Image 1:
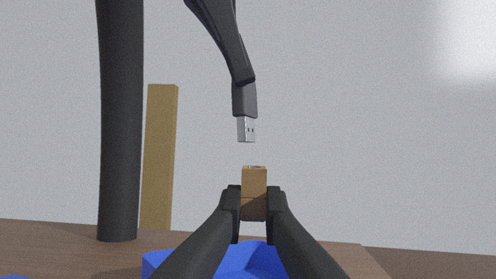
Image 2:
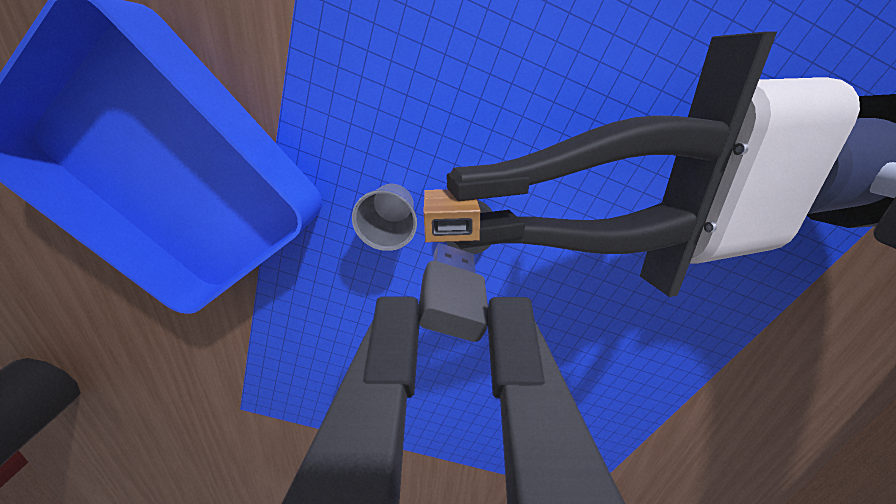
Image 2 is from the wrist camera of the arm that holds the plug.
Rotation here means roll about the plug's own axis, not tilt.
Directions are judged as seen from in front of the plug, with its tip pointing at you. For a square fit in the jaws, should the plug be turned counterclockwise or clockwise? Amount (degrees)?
Clockwise, 21°
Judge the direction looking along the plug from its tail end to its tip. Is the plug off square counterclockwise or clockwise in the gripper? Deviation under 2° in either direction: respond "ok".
Clockwise
